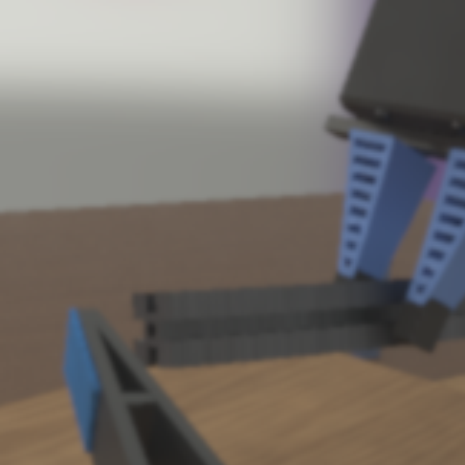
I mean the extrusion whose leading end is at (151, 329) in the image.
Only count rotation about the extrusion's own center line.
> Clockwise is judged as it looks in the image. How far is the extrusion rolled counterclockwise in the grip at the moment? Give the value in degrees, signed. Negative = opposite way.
17

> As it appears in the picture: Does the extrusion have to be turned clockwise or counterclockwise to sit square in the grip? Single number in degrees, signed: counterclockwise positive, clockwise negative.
-17

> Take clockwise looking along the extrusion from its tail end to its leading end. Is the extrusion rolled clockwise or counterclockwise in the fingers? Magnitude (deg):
Clockwise, 17°
